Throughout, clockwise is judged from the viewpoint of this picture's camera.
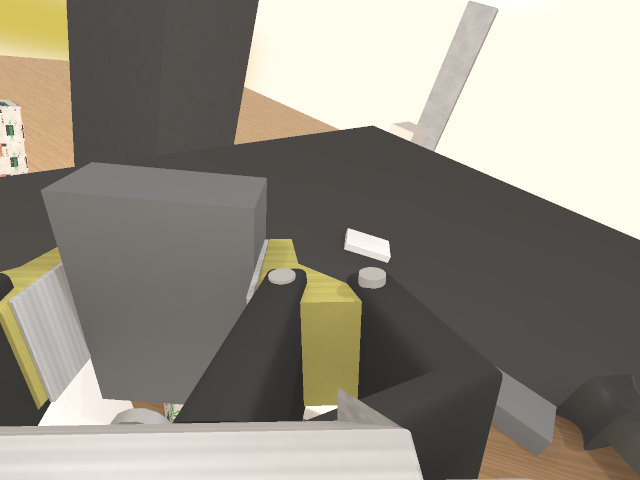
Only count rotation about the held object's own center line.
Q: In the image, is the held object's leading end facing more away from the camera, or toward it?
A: away
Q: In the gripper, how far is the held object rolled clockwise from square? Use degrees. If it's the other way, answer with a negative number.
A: +6
